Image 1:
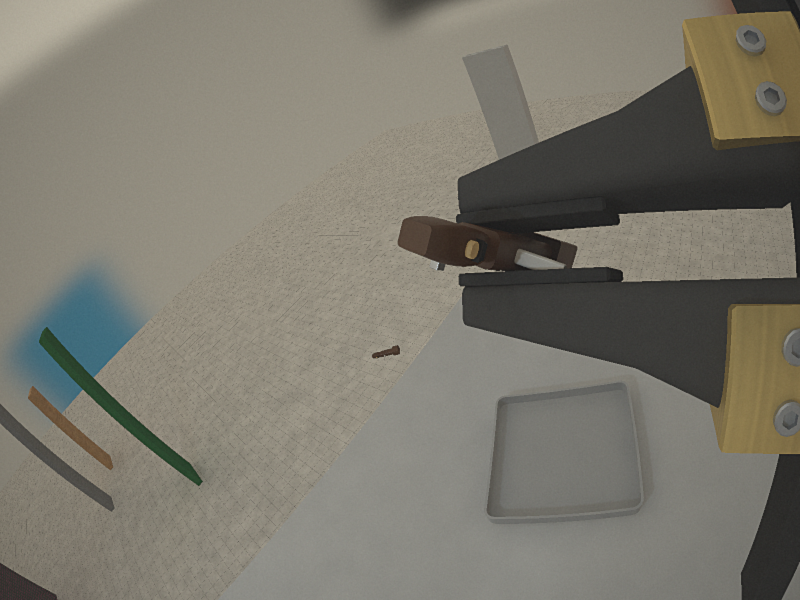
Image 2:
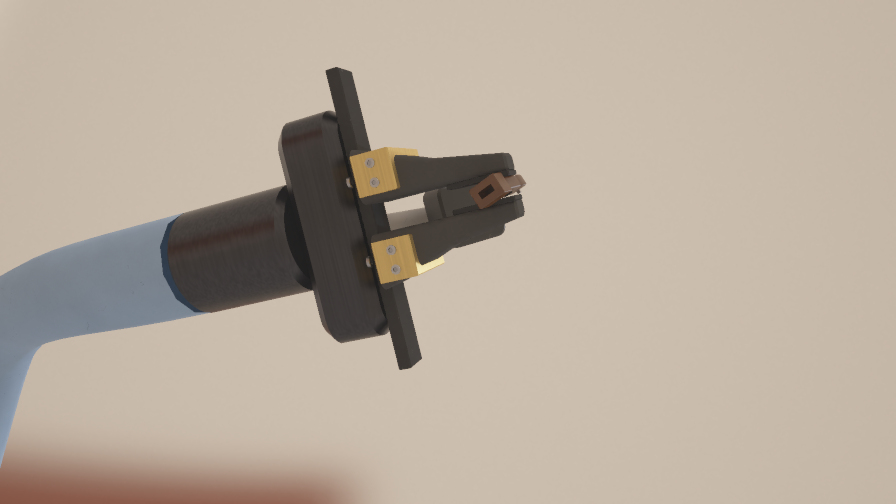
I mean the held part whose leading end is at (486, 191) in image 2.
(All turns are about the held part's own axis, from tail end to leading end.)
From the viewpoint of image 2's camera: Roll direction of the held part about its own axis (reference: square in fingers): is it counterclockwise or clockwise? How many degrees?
20.6° counterclockwise
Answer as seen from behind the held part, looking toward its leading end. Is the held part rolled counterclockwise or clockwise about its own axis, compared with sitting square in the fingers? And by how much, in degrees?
20.6° clockwise
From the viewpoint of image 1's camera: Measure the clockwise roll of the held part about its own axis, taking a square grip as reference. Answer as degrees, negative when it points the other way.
20.6
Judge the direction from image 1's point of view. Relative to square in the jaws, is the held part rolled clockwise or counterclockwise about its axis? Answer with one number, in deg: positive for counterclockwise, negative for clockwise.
-20.6
